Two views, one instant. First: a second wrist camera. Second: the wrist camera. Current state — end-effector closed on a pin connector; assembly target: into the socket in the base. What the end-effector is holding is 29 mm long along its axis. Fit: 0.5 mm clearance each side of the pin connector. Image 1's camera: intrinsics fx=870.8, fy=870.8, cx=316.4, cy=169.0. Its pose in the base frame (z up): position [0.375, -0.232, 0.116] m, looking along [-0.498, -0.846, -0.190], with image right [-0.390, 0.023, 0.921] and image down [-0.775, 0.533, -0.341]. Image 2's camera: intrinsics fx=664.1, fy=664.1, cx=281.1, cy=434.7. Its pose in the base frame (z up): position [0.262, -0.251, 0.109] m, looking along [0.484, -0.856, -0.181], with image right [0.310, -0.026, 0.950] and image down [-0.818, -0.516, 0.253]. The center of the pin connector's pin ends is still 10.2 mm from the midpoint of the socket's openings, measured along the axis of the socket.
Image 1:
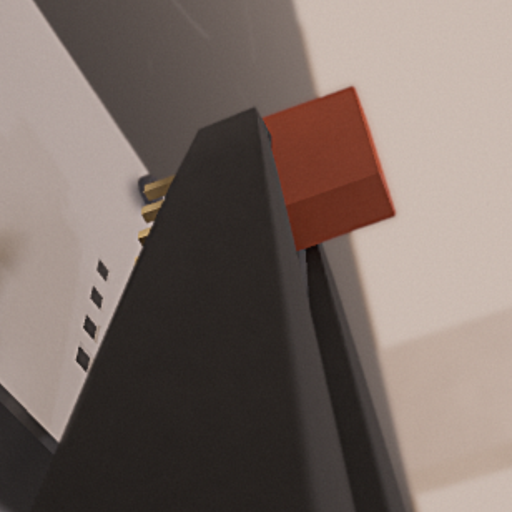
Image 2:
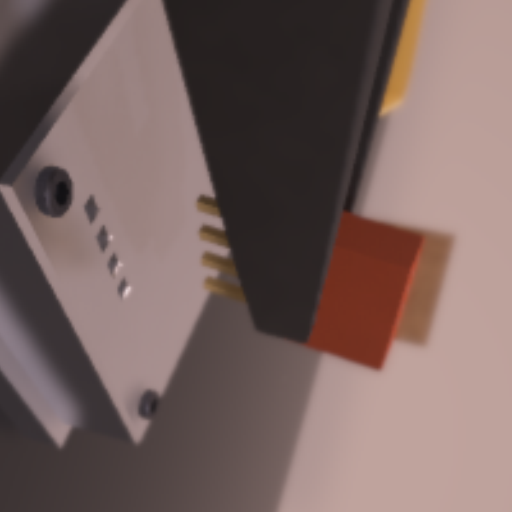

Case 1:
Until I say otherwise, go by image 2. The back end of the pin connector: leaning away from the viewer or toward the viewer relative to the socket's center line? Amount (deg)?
1° away
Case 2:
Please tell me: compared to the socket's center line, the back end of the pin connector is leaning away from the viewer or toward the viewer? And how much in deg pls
1° away
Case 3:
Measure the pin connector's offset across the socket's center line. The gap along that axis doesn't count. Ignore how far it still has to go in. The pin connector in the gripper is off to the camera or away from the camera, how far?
Away from the camera, 7.0 mm.
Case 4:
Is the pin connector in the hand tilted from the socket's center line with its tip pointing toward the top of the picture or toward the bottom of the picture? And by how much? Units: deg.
6° up
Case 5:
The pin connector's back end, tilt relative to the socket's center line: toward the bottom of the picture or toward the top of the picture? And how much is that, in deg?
6° down
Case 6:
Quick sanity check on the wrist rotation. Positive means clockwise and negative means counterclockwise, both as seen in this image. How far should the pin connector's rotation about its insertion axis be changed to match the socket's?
-3°
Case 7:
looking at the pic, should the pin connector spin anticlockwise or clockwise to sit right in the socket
anticlockwise
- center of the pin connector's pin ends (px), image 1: (142, 227)
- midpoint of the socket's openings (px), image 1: (95, 311)
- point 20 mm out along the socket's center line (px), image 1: (241, 259)
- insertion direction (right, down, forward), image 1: [-0.92, 0.34, 0.19]
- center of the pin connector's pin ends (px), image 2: (202, 245)
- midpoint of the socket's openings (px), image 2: (109, 250)
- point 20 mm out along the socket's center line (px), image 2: (249, 282)
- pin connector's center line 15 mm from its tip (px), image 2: (301, 277)
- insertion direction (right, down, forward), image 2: [-0.95, -0.25, 0.18]
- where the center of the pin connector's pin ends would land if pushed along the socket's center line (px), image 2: (136, 230)
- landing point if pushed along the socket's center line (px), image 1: (68, 254)
